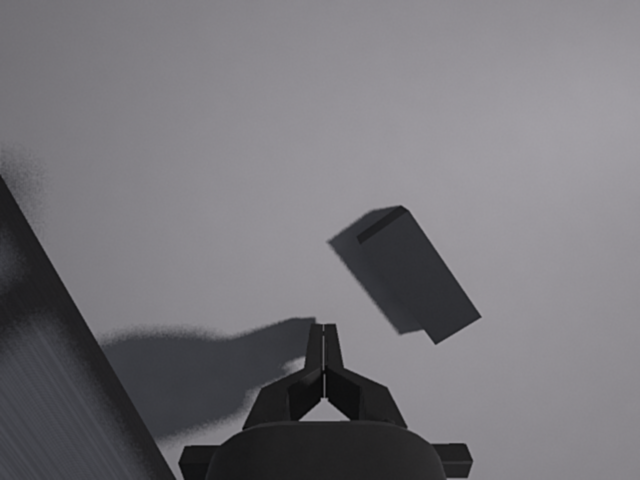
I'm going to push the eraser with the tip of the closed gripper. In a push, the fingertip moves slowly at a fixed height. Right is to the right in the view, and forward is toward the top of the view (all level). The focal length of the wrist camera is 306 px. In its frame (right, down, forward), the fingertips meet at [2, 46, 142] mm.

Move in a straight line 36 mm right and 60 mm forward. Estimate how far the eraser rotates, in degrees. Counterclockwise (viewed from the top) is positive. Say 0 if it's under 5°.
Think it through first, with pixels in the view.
The push goes from [323, 339] to [410, 212].
In the view, it goes mostly up.
The center of mass is at [418, 276].
The push's line passes left of the center of mass.
Pushing up, left of the center of mass, turns it clockwise.
Answer: -44

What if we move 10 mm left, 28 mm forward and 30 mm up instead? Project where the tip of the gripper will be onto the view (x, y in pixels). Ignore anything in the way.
[295, 318]
